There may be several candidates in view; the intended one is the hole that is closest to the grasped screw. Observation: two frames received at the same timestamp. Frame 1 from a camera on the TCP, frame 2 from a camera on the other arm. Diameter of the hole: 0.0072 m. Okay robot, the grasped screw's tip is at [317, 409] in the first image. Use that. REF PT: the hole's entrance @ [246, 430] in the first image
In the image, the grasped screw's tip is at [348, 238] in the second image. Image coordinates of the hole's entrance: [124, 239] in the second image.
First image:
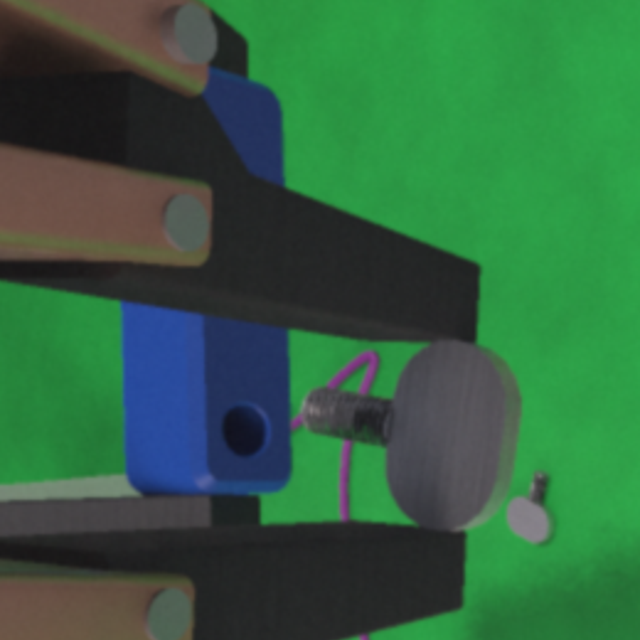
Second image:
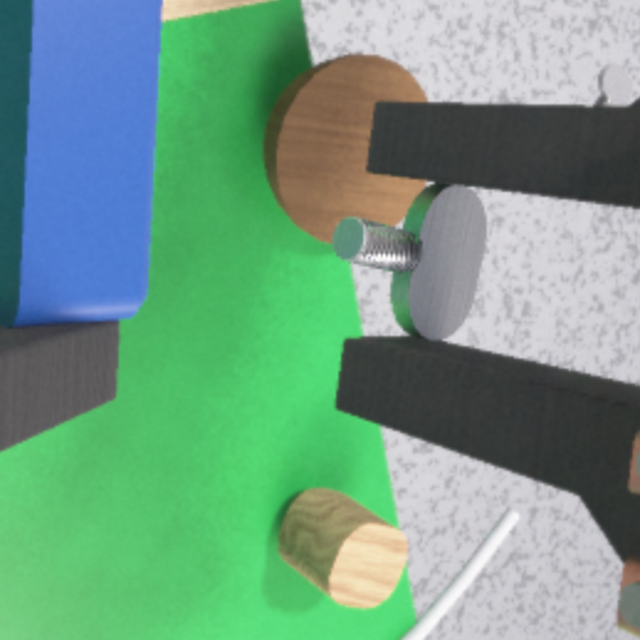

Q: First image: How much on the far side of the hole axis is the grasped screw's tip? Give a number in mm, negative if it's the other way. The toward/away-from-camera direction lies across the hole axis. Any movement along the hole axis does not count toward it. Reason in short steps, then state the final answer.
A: The first image: tip at [317, 409], hole at [246, 430]
The second image: tip at [348, 238], hole at [124, 239]
Let g be the gap along the axis, d the offset away from the first image's camera, and s the offset downward in the first image
s ≈ -1.8 mm
In the first image it looks 8.2 mm out along the axis: 0.6 g + 0.8 d + 0.01 s = 8.2
In the second image it looks 27.8 mm out along the axis: 0.89 g - 0.44 d - 0.12 s = 27.8
Solving: g = 26.3 mm, d = -9.5 mm
Final answer: -9.5
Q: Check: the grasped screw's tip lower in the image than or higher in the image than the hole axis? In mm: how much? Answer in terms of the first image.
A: Higher, 1.8 mm
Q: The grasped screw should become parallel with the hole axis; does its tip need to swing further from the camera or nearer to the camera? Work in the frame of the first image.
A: Further
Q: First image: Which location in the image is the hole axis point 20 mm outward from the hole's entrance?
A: [345, 421]
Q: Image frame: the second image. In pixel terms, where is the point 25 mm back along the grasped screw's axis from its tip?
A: [460, 265]
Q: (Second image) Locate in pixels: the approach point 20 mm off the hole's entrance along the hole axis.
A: [265, 234]
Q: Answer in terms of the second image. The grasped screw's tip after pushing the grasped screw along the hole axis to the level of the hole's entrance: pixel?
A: [164, 245]
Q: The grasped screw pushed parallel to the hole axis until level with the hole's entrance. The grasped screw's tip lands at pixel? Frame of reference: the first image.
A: [183, 423]
